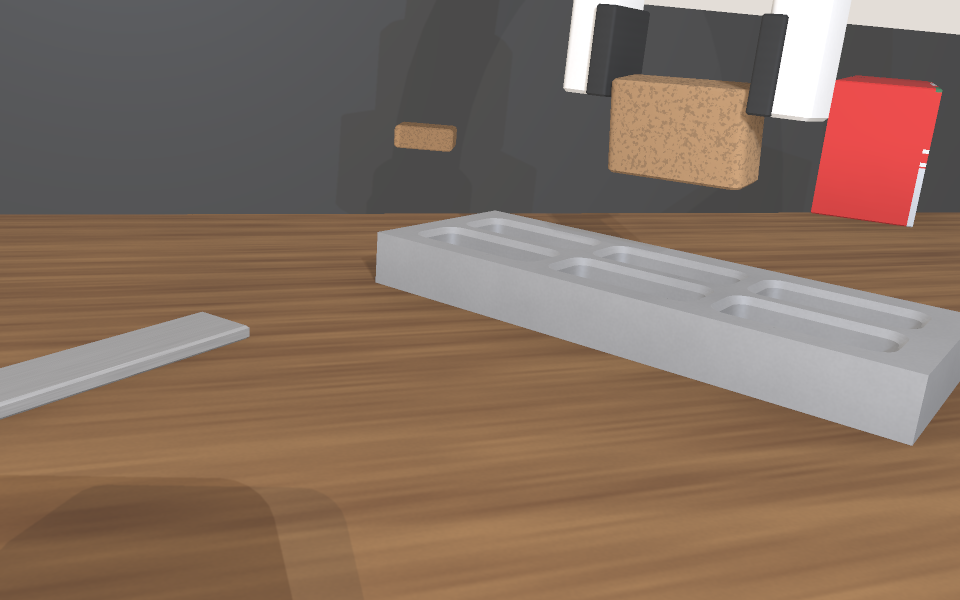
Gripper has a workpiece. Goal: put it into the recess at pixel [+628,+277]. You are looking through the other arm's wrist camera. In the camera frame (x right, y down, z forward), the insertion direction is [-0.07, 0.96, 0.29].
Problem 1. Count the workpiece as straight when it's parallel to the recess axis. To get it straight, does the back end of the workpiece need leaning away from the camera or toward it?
Away from the camera
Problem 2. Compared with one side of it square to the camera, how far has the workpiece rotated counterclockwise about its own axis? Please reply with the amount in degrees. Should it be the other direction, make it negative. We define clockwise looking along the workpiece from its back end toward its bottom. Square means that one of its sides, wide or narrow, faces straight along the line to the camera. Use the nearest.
-25
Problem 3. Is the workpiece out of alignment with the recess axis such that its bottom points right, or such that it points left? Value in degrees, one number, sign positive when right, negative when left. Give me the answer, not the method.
+4
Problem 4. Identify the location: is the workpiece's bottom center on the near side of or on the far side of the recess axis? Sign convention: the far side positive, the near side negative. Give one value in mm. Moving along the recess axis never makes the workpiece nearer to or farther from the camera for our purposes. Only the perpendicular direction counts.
+6.9
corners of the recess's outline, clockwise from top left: (549,266), (580,257), (711,289), (684,301)
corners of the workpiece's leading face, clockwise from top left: (607,171), (630,163), (756,181), (737,190)
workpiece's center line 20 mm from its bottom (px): (686,97)
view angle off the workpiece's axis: 77 degrees
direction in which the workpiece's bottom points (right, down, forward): [0.01, 0.93, 0.35]
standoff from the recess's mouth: 26.7 mm
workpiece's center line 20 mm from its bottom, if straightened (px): (691,96)
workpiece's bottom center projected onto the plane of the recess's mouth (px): (666,276)
